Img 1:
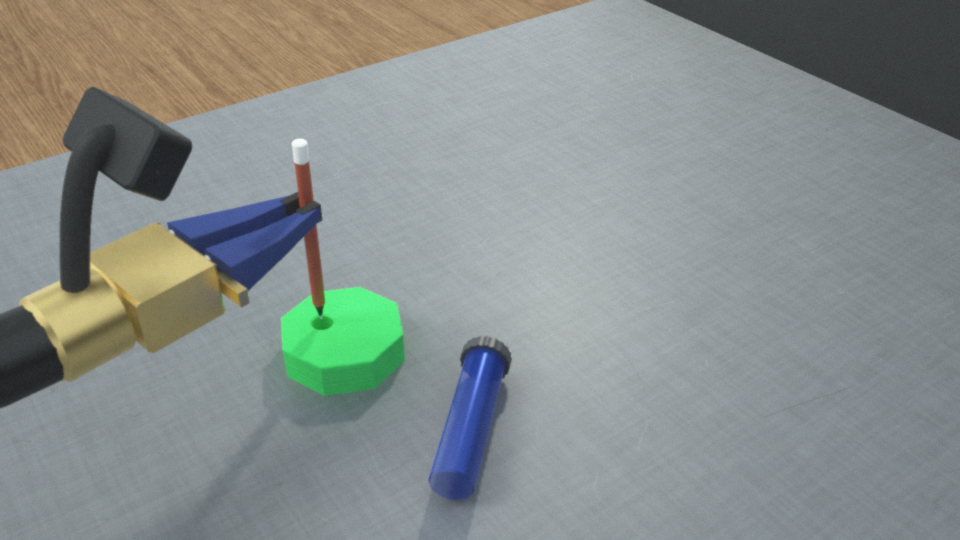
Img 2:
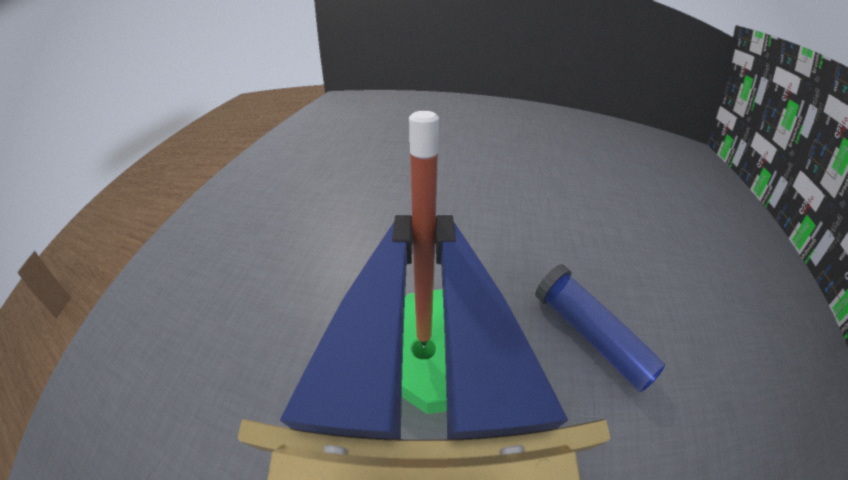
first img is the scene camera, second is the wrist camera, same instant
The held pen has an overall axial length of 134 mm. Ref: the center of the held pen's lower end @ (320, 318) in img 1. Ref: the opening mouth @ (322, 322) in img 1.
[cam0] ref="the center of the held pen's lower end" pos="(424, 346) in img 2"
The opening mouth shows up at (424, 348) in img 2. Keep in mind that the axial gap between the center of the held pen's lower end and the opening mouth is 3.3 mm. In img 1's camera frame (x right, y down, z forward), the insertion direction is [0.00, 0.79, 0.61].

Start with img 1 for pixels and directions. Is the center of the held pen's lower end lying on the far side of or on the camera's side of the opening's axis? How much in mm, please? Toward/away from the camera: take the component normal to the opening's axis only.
0.4 mm to the camera's side

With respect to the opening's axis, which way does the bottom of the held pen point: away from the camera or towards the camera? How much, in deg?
0°

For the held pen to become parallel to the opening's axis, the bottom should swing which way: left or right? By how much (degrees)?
1° right
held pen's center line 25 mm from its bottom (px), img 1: (317, 289)
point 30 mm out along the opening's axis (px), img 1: (317, 286)
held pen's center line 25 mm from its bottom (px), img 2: (424, 324)
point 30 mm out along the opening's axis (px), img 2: (423, 321)
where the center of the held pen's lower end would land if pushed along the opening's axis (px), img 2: (424, 349)
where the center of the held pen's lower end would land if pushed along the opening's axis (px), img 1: (321, 322)
